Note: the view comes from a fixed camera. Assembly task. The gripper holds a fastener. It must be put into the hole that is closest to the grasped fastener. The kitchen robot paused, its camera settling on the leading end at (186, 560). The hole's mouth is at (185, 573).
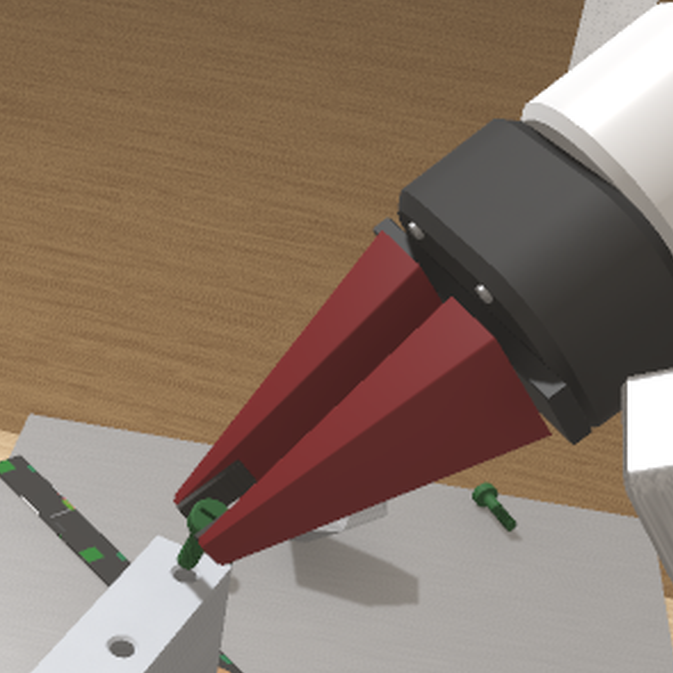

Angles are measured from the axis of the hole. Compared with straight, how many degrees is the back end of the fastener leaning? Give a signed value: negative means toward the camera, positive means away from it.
-24°
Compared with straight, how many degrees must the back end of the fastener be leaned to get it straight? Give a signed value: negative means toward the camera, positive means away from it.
+24°
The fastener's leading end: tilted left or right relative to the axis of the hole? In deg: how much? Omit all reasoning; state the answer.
11° left
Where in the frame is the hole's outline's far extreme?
(186, 565)
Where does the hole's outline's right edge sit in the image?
(197, 574)
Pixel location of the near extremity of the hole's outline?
(184, 580)
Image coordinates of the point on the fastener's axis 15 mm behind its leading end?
(200, 537)
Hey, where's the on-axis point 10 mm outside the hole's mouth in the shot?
(189, 545)
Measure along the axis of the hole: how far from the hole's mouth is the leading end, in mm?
4.5 mm
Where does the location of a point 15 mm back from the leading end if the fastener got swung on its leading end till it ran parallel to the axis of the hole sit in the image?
(191, 518)
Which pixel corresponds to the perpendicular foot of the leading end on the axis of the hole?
(187, 560)
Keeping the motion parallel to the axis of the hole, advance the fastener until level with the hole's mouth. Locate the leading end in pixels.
(185, 573)
